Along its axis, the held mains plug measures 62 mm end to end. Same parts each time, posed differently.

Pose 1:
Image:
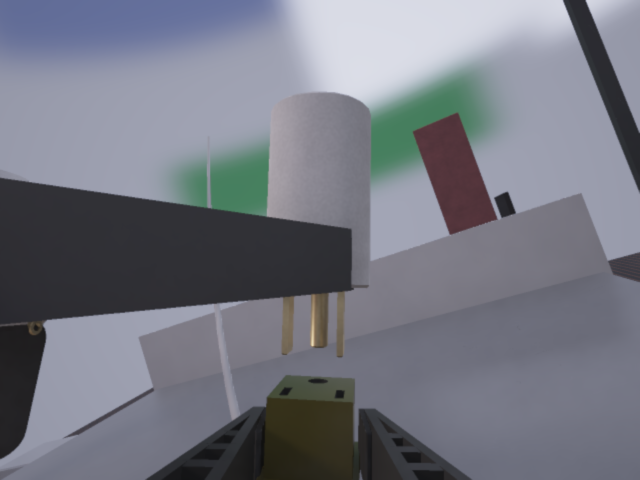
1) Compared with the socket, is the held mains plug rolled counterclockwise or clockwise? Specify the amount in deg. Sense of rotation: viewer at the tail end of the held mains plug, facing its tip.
0°
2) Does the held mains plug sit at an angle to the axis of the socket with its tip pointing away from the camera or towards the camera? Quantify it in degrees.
0°
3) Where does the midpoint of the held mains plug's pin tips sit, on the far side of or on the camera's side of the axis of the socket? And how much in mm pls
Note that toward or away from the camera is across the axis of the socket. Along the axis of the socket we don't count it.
0.0 mm
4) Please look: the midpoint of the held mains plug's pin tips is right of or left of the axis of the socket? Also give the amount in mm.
0.0 mm
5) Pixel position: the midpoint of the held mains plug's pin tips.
[316, 350]

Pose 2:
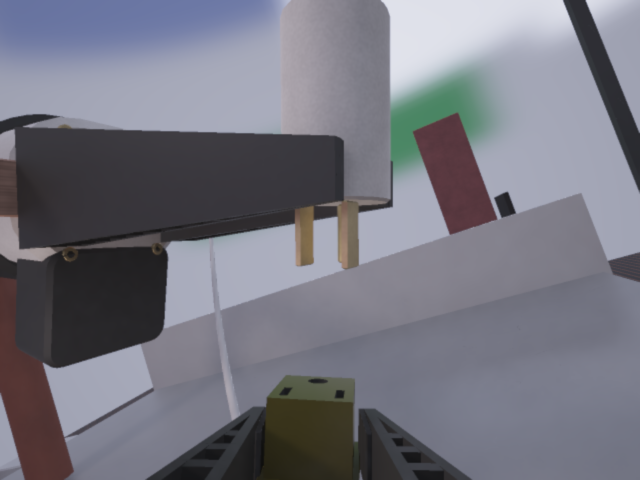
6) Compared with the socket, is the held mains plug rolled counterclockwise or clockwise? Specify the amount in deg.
23° clockwise
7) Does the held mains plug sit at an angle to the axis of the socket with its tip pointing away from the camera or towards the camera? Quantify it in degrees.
9° away
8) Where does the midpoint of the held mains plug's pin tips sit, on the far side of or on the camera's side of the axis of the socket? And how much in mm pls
0.3 mm to the camera's side
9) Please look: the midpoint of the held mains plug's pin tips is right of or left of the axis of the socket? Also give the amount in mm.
4.7 mm right
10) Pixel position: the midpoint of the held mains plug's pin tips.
[336, 264]

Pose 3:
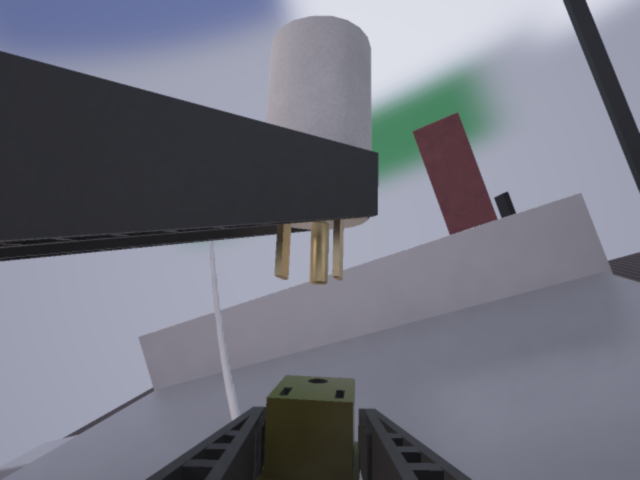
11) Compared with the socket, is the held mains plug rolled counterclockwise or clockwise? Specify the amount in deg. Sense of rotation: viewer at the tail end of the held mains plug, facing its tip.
4° clockwise
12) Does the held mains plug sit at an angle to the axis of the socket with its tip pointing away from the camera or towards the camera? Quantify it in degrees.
5° towards
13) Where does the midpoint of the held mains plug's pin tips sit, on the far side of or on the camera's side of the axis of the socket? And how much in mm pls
7.9 mm to the camera's side
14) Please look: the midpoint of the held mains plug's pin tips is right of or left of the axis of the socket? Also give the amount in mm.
1.0 mm left
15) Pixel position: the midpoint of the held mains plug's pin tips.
[313, 281]

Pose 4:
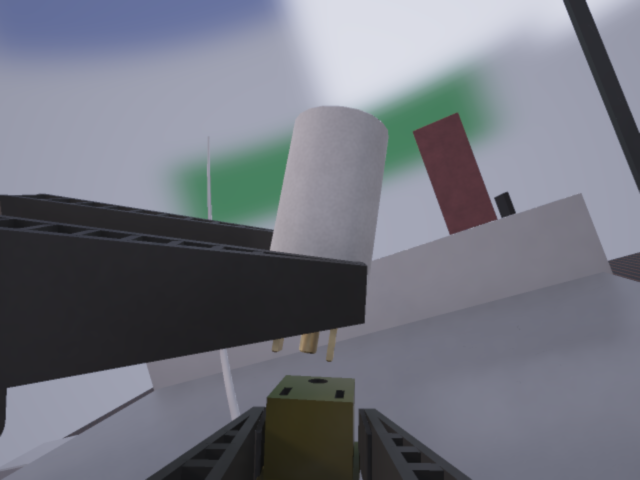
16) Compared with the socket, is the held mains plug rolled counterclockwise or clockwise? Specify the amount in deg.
2° counterclockwise
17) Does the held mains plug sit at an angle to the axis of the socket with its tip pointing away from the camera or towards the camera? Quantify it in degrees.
5° towards
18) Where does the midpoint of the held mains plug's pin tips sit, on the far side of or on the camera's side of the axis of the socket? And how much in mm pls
0.2 mm to the far side
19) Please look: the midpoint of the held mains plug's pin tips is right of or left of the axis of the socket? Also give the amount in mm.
2.8 mm left
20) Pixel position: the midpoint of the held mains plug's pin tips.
[305, 354]

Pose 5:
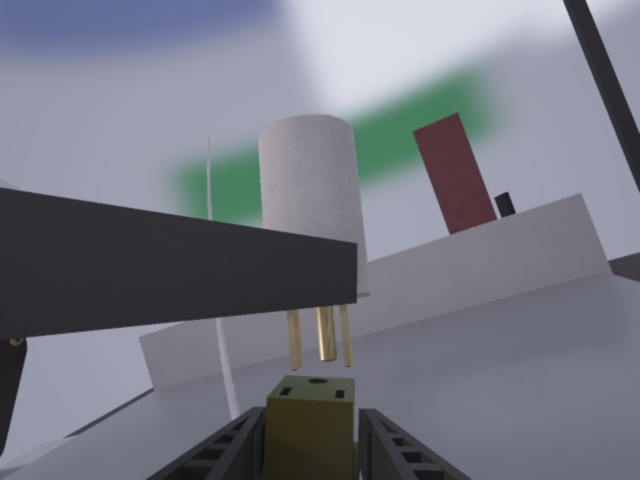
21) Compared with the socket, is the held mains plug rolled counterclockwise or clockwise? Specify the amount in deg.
3° clockwise
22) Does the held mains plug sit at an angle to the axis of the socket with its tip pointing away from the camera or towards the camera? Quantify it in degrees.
4° towards
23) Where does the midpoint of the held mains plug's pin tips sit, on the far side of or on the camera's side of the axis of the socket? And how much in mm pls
1.4 mm to the far side
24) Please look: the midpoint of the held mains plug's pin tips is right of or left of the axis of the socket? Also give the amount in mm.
2.5 mm right
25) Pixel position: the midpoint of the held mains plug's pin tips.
[325, 363]
